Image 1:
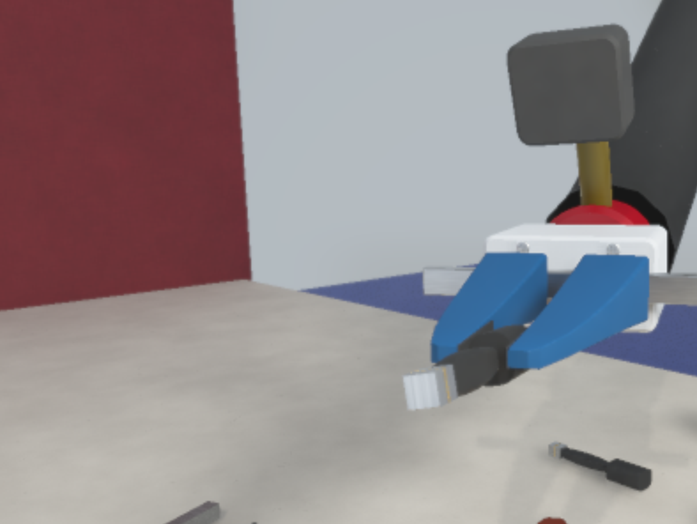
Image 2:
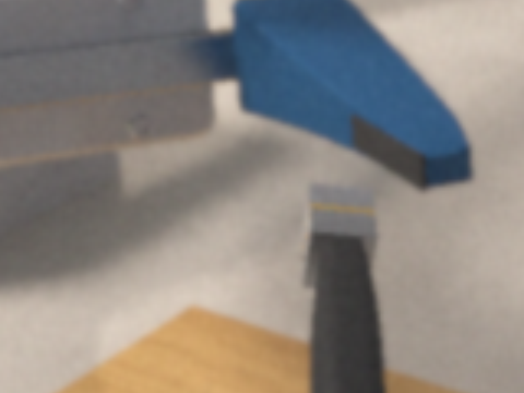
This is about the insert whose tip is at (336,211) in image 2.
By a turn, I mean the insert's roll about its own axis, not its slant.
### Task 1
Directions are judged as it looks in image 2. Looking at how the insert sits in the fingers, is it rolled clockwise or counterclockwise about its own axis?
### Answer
clockwise
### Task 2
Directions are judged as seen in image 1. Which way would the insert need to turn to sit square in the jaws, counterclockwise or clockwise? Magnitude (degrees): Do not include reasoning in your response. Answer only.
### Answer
clockwise, 10.8°
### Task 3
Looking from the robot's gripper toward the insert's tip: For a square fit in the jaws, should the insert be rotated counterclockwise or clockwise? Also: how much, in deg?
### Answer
counterclockwise, 10.8°
